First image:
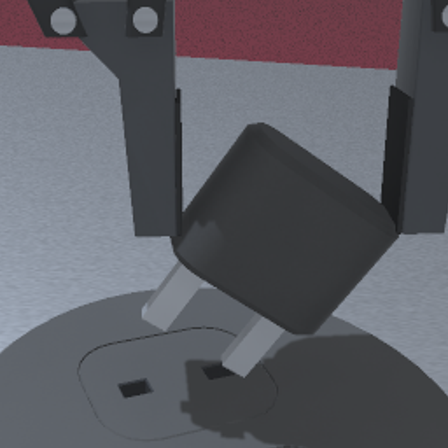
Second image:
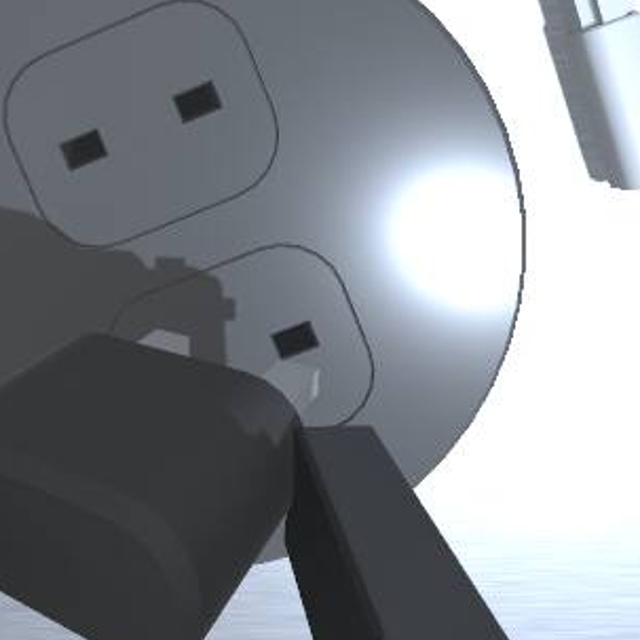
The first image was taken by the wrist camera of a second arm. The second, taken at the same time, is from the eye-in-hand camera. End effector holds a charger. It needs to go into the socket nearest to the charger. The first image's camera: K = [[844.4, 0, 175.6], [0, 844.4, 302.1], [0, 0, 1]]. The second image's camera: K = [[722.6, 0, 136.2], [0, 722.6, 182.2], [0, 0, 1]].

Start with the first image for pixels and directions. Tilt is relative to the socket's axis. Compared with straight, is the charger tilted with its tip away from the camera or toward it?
It's tilted with its tip toward the camera.
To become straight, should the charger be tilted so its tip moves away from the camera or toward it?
It should be tilted so its tip moves away from the camera.
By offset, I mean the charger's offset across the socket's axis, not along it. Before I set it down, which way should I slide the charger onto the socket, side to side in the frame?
Left
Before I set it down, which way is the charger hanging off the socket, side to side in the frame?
Right
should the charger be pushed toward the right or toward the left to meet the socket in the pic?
toward the left
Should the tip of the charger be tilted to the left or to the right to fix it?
The tip should be tilted to the right.
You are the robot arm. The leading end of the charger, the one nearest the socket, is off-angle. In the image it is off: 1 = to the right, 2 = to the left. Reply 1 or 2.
2
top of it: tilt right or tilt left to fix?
left
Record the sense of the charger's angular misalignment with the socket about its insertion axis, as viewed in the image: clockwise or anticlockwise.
clockwise
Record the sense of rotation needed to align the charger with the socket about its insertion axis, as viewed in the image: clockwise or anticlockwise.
anticlockwise
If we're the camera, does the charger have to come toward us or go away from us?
away from us
